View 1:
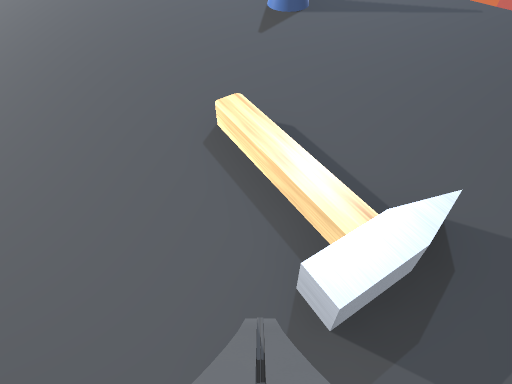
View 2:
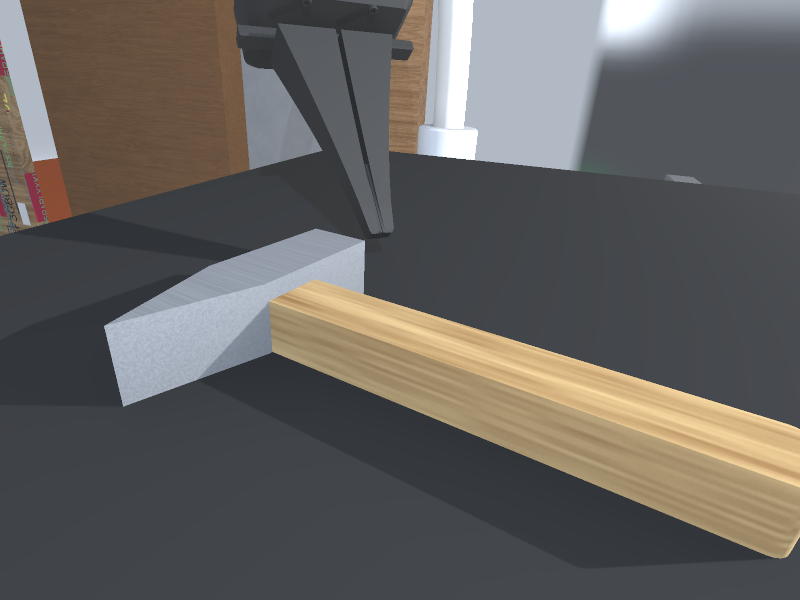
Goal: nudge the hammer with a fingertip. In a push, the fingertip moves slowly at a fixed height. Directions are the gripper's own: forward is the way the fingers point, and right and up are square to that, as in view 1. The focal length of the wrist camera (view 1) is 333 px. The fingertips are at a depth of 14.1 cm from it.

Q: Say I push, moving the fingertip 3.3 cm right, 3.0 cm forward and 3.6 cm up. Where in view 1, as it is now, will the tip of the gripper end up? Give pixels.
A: (323, 233)

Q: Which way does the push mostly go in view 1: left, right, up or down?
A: up

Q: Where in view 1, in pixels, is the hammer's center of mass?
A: (366, 245)

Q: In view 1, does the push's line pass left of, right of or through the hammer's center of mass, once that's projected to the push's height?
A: Left of it

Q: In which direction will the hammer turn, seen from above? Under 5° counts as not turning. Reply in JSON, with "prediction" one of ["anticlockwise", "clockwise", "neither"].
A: {"prediction": "clockwise"}
